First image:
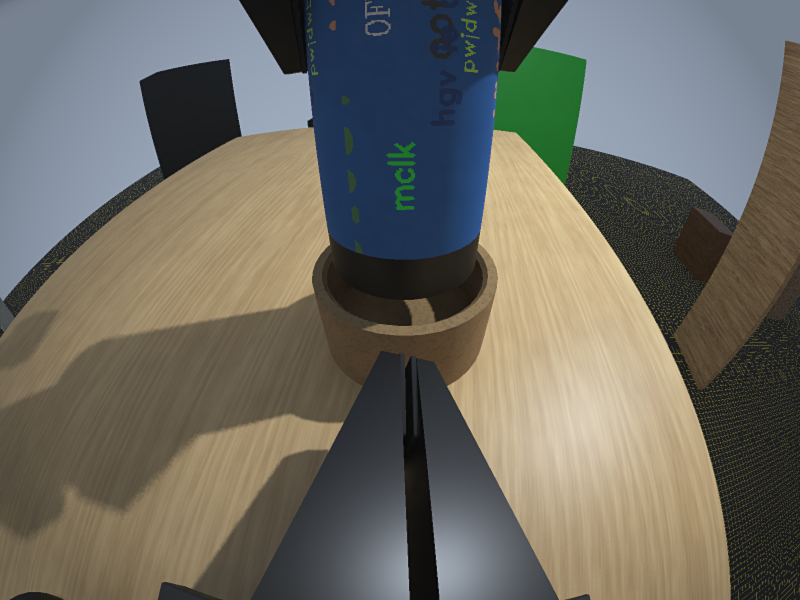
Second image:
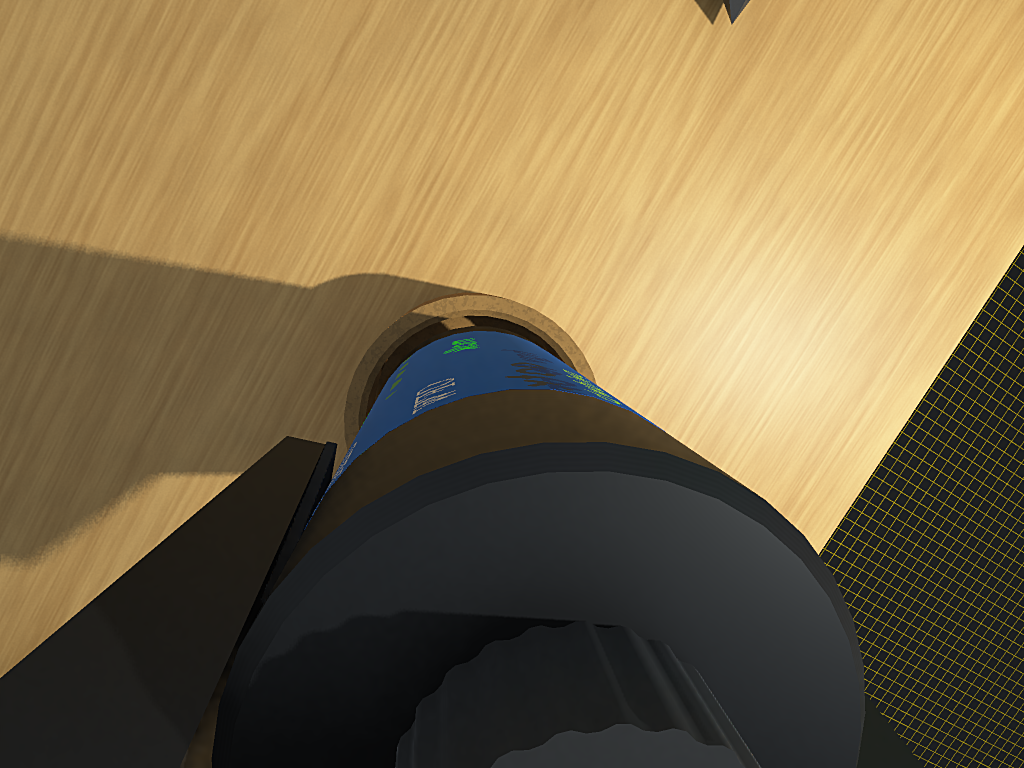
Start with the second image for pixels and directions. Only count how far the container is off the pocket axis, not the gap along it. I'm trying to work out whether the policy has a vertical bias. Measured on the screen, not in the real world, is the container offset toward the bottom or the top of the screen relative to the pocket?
Top
